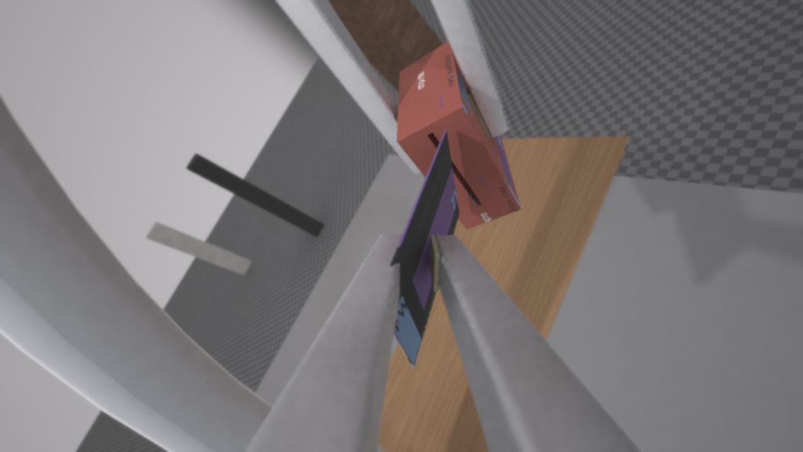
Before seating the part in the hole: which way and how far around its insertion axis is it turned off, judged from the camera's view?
clockwise 20°

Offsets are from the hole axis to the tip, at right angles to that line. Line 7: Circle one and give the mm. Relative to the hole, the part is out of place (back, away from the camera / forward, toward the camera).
Forward, toward the camera, 1.8 mm

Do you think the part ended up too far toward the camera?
Yes

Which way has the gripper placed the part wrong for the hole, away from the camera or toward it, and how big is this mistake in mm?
Toward the camera, 1.8 mm.

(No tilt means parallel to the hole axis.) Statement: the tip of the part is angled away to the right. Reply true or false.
true

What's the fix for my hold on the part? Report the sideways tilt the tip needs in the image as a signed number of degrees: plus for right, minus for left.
-17°

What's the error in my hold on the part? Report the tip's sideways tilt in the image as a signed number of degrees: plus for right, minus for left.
17°

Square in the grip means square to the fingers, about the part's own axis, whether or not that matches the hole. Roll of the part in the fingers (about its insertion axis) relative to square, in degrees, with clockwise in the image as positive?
-14°

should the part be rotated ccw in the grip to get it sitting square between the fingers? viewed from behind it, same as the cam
no

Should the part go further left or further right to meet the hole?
right
